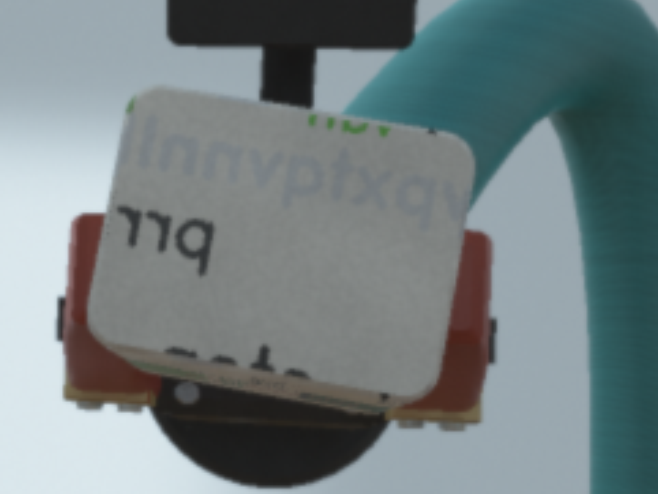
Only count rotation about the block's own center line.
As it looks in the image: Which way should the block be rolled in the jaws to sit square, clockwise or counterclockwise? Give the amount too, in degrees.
counterclockwise, 7°

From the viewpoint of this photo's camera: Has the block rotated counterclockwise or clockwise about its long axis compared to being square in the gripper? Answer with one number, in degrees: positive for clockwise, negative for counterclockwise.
7

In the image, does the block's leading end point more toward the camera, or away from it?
toward

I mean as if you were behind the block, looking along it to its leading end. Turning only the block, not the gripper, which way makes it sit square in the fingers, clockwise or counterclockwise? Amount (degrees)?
clockwise, 7°
